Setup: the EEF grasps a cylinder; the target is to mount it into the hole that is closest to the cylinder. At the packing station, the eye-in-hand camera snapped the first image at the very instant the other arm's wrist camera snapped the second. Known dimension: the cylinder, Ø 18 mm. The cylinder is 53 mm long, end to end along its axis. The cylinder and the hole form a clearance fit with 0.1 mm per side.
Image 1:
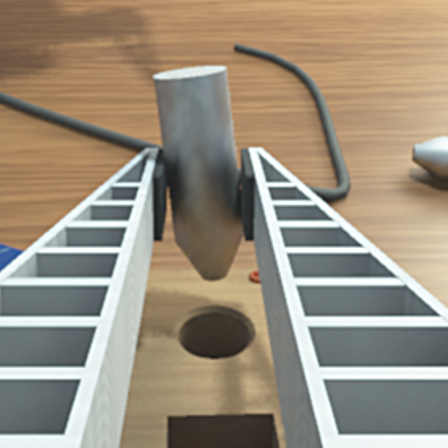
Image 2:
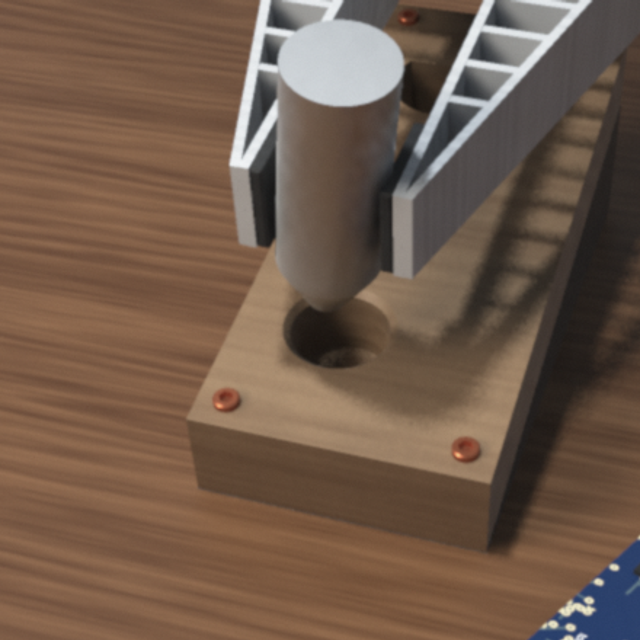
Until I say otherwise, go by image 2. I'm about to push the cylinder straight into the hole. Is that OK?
Not yet. Tilt the cylinder's tail end 5 degrees left and 7 degrees to the far side, pivoting on its tip. Move the cylinder 2.0 mm right and 4.7 mm to the far side. Then guide it straight in.
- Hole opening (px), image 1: (214, 330)
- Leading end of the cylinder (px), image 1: (214, 274)
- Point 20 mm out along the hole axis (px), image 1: (214, 257)
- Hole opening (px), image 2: (340, 327)
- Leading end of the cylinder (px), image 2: (327, 296)
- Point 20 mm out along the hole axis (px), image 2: (335, 244)
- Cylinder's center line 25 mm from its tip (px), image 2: (332, 195)
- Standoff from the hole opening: 12.4 mm
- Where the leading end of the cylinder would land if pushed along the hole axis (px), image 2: (330, 346)
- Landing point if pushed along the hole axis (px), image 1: (214, 317)
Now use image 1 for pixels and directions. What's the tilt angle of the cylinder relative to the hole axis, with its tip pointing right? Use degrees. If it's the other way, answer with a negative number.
7
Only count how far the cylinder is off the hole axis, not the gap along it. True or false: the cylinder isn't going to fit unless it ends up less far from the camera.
True
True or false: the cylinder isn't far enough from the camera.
False
